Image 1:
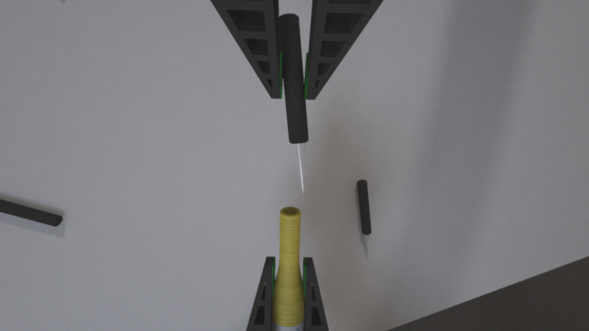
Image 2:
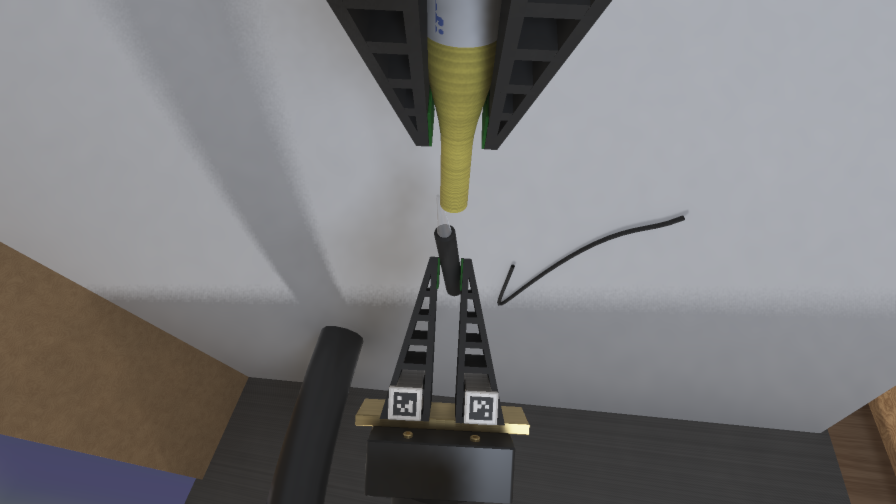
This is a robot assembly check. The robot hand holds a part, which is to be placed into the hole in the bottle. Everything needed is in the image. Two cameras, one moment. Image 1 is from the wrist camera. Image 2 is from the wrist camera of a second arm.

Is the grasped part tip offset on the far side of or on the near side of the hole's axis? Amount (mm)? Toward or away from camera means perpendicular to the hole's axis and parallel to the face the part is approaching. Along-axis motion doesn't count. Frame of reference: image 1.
11.2 mm to the far side
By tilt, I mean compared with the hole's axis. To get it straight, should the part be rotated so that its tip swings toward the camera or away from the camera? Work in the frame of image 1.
Away from the camera
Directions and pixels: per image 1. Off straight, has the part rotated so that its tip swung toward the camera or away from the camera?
Toward the camera
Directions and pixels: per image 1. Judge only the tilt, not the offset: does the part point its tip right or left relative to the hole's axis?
Right
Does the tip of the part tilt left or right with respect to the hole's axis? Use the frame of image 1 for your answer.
Right
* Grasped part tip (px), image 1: [303, 191]
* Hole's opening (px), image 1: [290, 211]
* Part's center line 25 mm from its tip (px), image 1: [299, 147]
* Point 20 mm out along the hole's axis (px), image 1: [291, 175]
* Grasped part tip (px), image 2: [438, 195]
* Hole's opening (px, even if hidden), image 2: [453, 203]
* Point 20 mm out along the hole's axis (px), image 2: [452, 236]
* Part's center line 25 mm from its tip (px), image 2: [443, 228]
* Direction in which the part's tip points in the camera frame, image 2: [-0.09, -0.52, -0.85]
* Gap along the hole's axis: 6.4 mm
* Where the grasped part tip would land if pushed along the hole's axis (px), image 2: [438, 184]
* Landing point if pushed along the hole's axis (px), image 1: [302, 202]
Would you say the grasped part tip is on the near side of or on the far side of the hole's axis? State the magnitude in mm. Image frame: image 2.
11.2 mm to the far side
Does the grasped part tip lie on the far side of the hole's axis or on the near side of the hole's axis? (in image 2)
Far side
